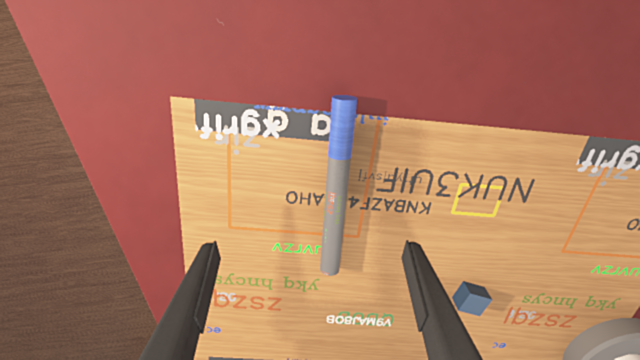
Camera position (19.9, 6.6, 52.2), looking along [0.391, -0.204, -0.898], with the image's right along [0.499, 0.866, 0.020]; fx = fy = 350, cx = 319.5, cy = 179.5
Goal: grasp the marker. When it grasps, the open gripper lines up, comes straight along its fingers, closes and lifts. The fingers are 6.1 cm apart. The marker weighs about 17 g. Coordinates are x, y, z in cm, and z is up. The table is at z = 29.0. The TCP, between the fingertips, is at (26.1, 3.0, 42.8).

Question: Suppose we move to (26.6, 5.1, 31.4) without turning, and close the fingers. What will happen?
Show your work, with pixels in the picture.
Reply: Open fingertips: (296, 126) and (395, 126)
Their height above the table: 2.4 cm
Way in: clear.
Between the pads: nothing. They close 0.7 cm short of it.
Answer: The fingers miss it, and close on air.
